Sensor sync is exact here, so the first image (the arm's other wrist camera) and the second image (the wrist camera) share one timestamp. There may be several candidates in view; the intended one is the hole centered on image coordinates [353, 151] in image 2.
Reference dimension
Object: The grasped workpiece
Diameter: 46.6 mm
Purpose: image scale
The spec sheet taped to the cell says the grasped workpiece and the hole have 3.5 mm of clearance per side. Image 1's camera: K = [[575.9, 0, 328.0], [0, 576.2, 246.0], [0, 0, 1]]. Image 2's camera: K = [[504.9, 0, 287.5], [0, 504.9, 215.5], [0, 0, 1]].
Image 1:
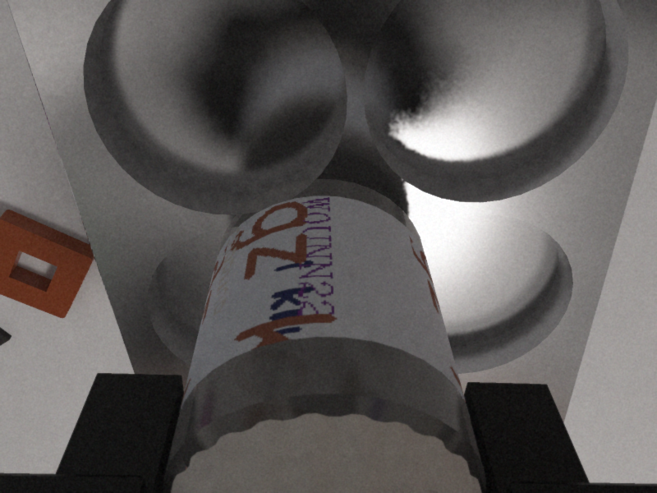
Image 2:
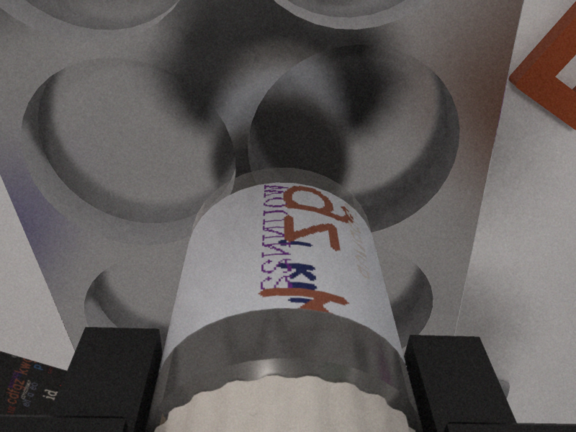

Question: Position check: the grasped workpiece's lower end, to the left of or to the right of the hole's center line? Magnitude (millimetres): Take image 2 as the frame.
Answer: 21.3 mm left

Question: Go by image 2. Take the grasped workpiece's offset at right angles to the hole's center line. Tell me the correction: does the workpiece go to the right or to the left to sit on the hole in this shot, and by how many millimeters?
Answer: To the right, 21.3 millimeters

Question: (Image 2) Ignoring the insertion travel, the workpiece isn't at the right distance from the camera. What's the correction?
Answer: Bring it closer to the camera.

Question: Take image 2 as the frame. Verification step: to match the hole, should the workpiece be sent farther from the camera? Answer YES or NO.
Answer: NO
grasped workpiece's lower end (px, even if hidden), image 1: (321, 265)
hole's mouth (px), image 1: (251, 312)
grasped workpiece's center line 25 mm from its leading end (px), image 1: (322, 342)
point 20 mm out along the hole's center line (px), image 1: (243, 369)
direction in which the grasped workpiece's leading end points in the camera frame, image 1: [-0.02, -0.57, 0.82]
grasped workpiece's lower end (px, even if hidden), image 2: (281, 241)
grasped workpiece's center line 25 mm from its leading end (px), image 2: (282, 309)
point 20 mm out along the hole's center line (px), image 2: (364, 192)
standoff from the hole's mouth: 8.9 mm
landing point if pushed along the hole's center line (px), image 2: (281, 221)
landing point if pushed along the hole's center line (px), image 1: (321, 243)
